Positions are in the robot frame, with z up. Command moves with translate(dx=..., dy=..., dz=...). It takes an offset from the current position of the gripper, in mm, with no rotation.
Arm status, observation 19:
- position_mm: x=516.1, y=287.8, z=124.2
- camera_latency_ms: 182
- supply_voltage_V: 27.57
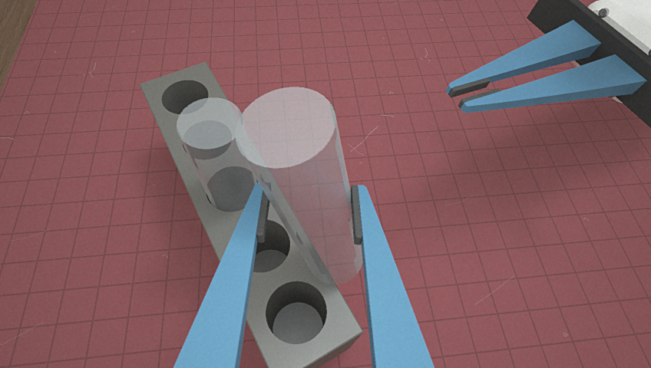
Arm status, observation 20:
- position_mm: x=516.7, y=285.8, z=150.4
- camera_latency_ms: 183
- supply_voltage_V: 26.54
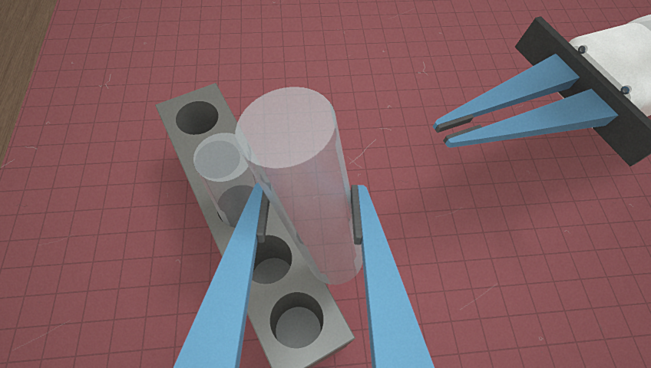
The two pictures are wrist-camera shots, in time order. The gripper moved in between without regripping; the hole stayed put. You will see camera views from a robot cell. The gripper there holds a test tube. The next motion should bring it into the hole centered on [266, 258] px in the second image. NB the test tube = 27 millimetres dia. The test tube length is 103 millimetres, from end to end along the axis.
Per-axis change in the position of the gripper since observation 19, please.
x=0.6, y=-2.0, z=26.2

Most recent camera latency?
183 ms

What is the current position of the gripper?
x=516.7, y=285.8, z=150.4

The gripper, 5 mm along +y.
translate(dx=0.0, dy=5.0, dz=0.0)
